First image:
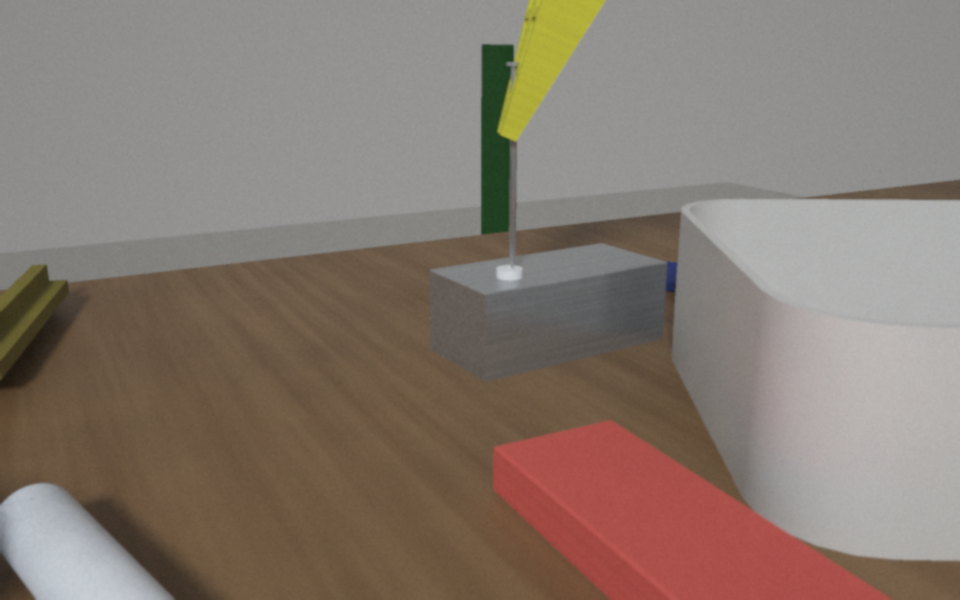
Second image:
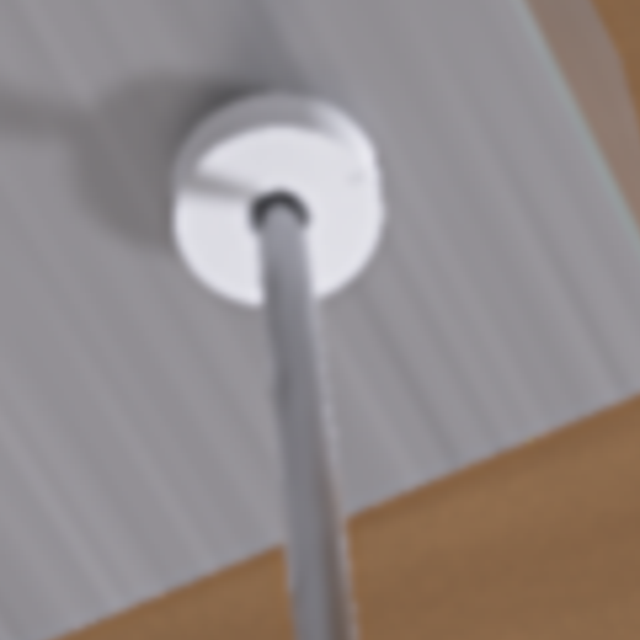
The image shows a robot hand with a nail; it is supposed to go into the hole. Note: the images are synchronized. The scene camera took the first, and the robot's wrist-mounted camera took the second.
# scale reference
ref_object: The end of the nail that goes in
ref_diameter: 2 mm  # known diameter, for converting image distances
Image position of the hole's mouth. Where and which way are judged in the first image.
(509, 268)

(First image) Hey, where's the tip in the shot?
(512, 267)

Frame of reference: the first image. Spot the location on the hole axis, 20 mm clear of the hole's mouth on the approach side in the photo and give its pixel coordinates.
(510, 202)

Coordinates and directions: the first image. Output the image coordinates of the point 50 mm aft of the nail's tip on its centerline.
(514, 97)

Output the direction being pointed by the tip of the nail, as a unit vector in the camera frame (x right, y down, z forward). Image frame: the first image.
[0.00, 0.96, 0.29]

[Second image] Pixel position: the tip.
(278, 202)

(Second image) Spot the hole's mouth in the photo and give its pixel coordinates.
(278, 218)

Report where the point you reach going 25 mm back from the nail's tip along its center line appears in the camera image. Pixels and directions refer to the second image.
(320, 590)

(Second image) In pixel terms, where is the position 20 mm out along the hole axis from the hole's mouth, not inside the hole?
(310, 519)

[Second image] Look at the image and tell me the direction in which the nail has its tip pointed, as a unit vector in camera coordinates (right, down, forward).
[0.00, -0.56, 0.83]

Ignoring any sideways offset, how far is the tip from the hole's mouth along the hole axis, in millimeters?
0.2 mm

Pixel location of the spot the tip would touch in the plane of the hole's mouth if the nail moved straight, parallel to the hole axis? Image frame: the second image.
(277, 200)

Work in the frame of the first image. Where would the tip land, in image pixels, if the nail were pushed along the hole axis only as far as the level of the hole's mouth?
(512, 268)
